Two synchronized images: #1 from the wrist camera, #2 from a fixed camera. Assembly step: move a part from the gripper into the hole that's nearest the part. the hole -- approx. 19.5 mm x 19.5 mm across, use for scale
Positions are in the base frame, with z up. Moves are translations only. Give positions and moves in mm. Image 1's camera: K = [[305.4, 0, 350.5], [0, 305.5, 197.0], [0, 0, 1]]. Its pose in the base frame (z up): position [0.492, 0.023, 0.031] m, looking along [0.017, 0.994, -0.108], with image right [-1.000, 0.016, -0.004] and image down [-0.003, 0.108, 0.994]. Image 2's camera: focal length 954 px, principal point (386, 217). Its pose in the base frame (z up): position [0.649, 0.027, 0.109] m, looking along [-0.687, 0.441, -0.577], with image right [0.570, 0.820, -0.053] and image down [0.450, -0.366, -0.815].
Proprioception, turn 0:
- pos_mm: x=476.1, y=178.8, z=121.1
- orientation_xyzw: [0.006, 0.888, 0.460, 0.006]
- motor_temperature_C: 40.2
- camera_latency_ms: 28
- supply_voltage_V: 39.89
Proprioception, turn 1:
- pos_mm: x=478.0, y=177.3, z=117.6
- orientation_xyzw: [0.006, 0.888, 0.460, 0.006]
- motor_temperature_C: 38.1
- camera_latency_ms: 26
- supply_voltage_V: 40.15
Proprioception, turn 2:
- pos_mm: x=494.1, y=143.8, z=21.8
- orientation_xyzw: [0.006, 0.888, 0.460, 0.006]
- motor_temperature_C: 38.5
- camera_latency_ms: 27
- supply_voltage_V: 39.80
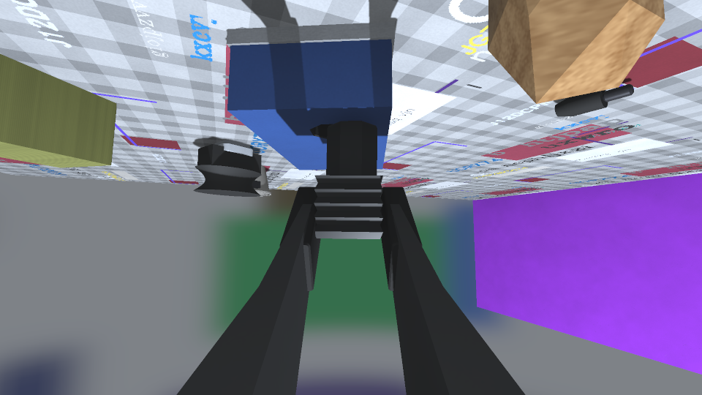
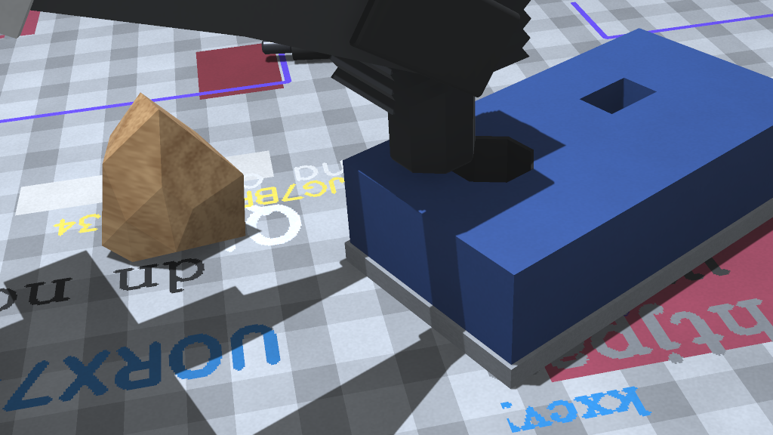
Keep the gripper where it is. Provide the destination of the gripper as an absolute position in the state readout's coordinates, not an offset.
x=494.1, y=143.8, z=21.8

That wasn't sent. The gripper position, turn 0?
x=476.1, y=178.8, z=121.1
